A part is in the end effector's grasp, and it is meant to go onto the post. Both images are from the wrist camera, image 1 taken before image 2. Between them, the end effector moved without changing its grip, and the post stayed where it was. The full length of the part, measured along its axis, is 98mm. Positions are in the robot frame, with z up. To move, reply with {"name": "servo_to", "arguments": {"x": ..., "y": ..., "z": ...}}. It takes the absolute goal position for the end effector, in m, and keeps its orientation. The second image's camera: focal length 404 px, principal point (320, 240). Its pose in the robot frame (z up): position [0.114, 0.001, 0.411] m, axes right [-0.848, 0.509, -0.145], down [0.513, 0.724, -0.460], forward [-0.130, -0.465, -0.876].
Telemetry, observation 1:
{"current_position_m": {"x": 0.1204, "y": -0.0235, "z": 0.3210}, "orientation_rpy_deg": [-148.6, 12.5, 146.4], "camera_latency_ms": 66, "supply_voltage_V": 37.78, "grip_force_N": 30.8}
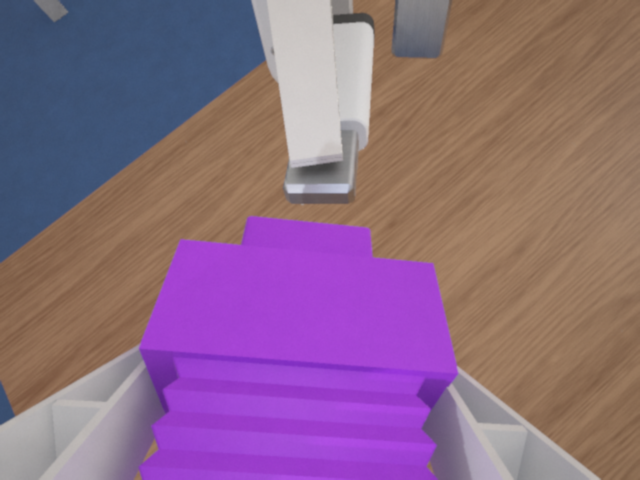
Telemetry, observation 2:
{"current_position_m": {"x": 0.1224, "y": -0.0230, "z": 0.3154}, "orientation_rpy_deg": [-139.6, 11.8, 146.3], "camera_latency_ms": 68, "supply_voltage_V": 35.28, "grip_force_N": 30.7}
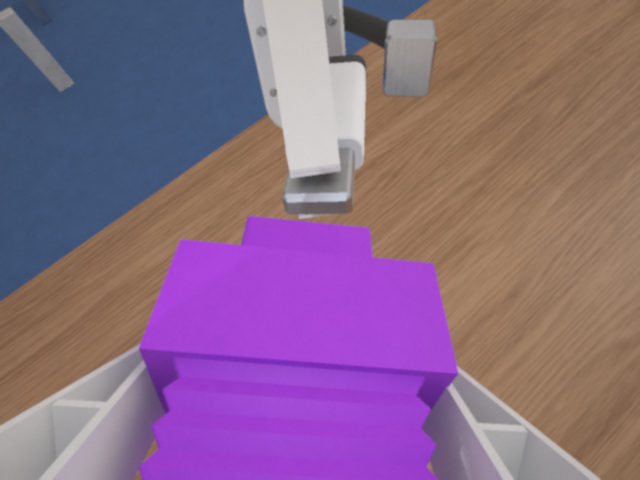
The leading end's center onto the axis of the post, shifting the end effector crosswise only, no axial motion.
{"name": "servo_to", "arguments": {"x": 0.1234, "y": -0.0215, "z": 0.3093}}
